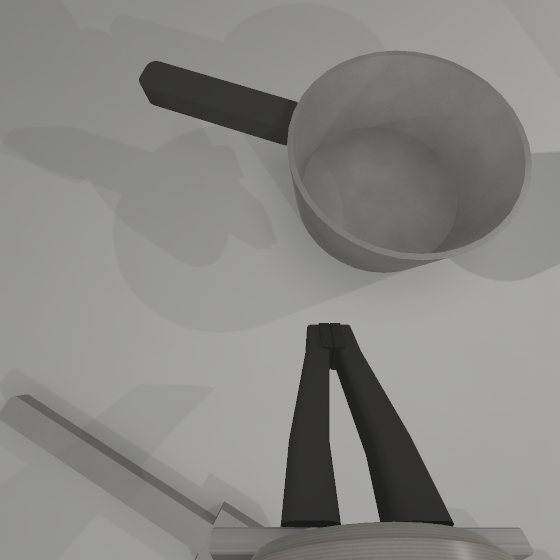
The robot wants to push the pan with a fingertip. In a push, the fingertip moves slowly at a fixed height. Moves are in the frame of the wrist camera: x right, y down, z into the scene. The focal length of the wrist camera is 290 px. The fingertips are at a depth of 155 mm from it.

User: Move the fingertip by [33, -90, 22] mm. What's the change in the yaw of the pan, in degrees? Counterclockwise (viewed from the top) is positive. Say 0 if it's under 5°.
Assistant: 0

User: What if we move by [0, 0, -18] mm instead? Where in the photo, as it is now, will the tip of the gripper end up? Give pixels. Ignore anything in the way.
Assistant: [334, 341]

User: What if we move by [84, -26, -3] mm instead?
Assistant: [488, 285]
